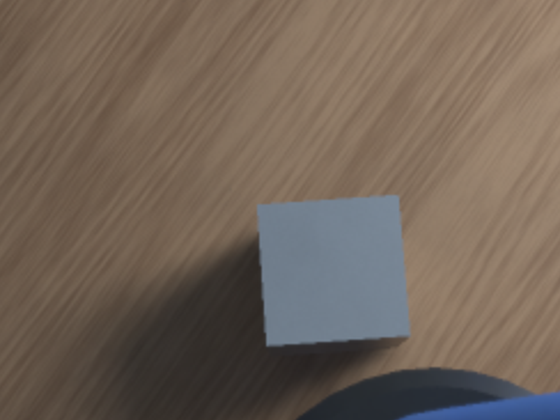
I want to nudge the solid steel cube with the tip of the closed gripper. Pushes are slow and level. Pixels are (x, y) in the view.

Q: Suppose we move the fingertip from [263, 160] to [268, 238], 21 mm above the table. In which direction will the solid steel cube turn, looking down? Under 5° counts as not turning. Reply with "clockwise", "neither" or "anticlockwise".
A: anticlockwise
